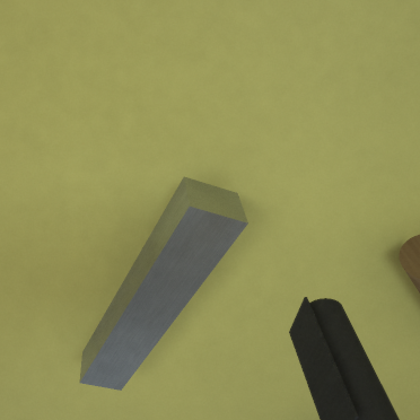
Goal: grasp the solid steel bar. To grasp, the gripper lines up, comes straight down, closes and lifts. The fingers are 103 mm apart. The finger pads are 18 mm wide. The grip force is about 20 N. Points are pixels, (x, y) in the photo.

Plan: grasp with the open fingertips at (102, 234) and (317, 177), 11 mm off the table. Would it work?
No.
